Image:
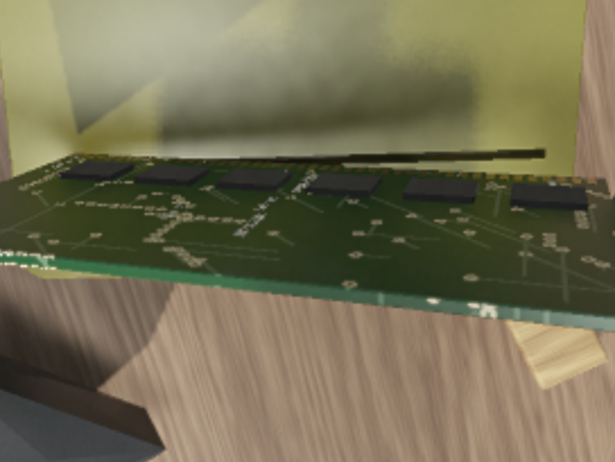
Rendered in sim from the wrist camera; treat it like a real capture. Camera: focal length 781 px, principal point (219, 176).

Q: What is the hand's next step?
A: Tilt the gripped circuit board's tail end 19° right, pivoting on its leading end. Move the gripped circuit board 2.8 mm down in the image. Then push it straight in.
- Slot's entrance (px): (302, 161)
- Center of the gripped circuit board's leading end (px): (307, 168)
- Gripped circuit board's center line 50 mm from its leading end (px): (188, 269)
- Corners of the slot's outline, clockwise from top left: (75, 162), (535, 148), (534, 158), (76, 172)
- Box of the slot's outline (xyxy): [75, 148, 535, 172]
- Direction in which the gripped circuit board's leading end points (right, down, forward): [0.37, -0.24, 0.90]
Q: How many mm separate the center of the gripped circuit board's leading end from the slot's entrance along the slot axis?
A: Unclear from nearly end-on: probably 7 to 23 mm. A look from the side would settle it.
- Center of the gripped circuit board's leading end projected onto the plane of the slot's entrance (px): (301, 146)
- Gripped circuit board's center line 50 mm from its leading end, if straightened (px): (335, 281)
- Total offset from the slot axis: 2.8 mm
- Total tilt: 19°
